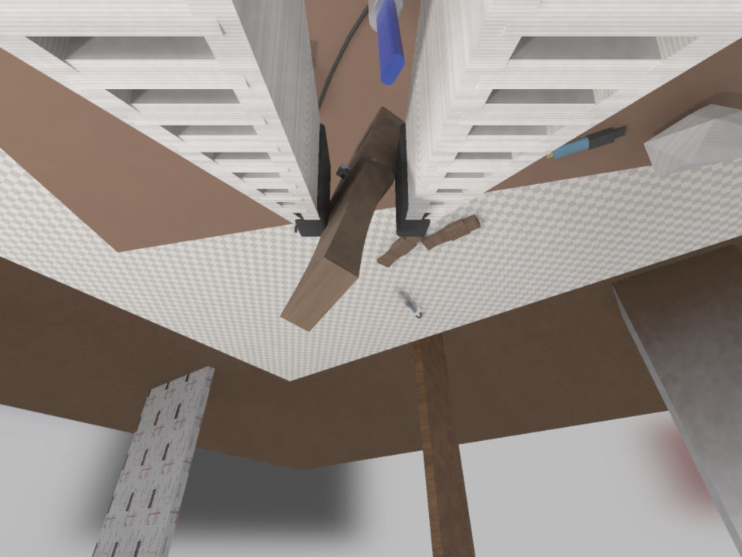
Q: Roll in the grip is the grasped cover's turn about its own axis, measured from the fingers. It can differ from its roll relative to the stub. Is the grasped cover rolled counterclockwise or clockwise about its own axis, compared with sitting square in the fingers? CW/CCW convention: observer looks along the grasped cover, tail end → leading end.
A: Clockwise
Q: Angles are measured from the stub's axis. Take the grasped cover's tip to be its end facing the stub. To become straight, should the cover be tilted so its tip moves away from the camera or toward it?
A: It should be tilted so its tip moves toward the camera.
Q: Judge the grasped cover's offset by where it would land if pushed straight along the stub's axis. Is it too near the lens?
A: No
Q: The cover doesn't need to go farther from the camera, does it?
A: No, it doesn't.
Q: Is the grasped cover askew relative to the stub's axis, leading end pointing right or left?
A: Right
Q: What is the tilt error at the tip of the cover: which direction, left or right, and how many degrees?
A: Right, 10.8°
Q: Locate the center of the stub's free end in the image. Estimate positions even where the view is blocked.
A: (392, 70)
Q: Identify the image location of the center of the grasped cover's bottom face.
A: (382, 135)
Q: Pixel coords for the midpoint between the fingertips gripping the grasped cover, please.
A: (362, 199)
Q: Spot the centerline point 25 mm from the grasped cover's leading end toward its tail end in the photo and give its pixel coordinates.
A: (365, 177)
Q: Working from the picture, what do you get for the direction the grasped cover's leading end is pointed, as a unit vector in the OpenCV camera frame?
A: [0.21, -0.69, 0.70]
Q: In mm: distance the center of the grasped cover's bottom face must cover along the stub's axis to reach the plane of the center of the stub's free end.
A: 25.7 mm
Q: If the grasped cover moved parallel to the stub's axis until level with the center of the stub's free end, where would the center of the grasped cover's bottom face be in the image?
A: (379, 93)
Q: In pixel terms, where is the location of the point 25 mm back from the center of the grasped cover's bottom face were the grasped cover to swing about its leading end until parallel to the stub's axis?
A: (385, 190)
